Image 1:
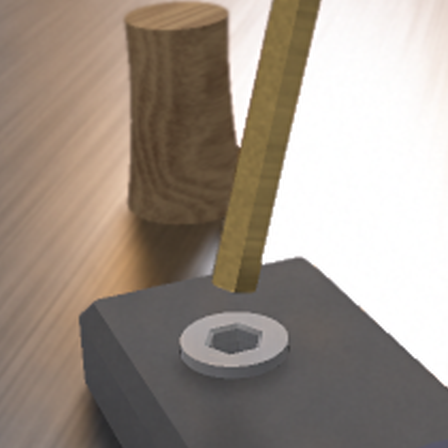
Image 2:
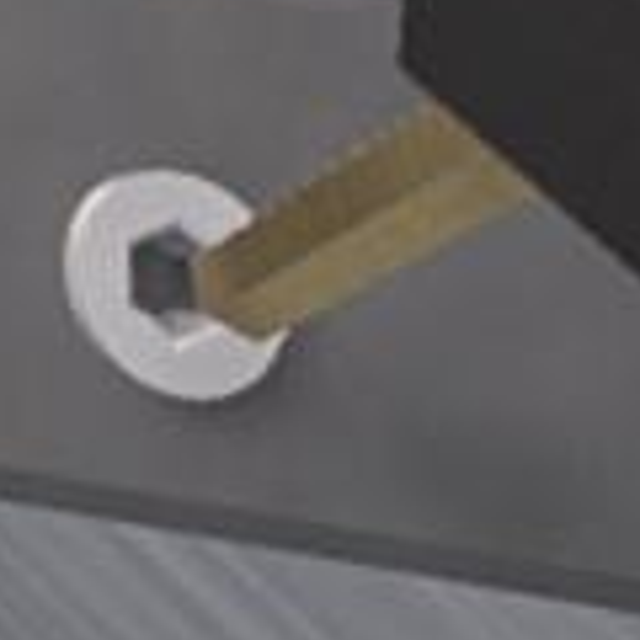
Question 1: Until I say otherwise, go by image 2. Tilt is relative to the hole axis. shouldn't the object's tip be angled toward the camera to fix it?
yes
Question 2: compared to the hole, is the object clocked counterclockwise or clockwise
counterclockwise
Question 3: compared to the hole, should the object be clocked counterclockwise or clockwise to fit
clockwise
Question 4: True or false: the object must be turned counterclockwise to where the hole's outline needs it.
False
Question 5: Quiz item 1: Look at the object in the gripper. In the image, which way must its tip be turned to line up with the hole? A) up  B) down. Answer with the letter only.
A
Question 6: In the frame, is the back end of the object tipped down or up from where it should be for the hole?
up
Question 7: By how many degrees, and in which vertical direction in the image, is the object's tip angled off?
17.2° down
